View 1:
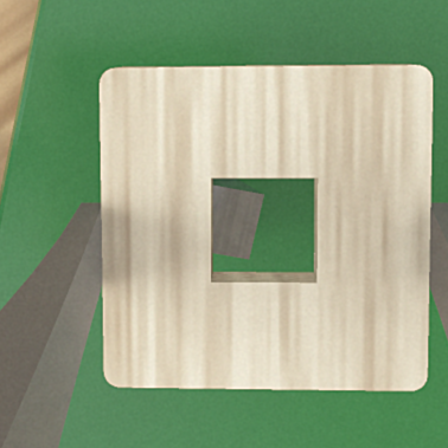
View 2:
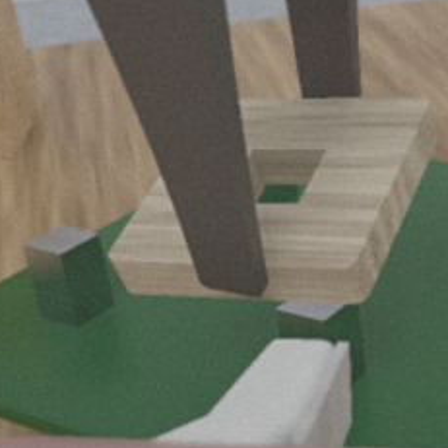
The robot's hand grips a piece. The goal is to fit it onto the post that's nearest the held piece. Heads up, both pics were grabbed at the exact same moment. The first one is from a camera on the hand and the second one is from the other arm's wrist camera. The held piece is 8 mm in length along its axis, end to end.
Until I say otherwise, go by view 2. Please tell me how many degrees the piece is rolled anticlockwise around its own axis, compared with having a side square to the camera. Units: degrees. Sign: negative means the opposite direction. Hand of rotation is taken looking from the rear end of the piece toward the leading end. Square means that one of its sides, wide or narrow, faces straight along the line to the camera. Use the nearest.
-34.6

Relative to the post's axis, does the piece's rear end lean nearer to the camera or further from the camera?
Nearer

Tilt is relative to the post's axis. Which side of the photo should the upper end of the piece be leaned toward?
The right.

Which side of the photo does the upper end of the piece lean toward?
The left.

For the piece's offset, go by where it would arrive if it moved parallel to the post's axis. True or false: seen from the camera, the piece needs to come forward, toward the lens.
True

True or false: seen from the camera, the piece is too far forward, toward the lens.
False

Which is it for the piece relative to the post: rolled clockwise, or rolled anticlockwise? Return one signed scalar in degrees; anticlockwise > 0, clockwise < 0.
+12.8

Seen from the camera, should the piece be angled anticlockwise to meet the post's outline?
No

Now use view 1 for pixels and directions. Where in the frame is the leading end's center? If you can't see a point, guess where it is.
(263, 222)

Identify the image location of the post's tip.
(224, 221)

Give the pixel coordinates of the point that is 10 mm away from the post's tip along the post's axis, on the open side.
(243, 234)

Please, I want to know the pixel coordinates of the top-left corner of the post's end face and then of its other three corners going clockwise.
(200, 182), (264, 194), (249, 259), (185, 248)

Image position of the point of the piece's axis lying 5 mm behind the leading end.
(263, 227)

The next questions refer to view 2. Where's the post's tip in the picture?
(316, 302)

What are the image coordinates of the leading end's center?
(288, 210)

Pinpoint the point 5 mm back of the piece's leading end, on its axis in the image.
(279, 188)

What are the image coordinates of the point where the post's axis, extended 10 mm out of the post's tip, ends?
(310, 253)

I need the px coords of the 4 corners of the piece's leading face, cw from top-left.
(225, 133), (441, 133), (365, 305), (123, 294)

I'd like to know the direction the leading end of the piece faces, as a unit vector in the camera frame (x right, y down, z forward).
[0.17, 0.68, 0.71]

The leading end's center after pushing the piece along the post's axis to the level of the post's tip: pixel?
(300, 298)

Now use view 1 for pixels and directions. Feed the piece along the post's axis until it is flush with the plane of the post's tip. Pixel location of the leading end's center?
(229, 199)

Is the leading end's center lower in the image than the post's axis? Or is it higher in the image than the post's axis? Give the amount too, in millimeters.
3.5 mm higher

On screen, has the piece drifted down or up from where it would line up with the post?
Up
